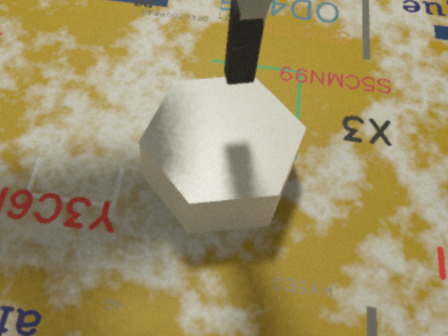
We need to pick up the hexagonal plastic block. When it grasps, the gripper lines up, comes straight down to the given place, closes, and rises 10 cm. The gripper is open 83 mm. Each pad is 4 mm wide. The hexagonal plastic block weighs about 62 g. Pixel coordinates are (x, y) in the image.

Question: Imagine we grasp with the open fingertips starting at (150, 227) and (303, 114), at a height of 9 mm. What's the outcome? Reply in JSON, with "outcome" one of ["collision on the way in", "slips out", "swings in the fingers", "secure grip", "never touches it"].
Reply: {"outcome": "secure grip"}
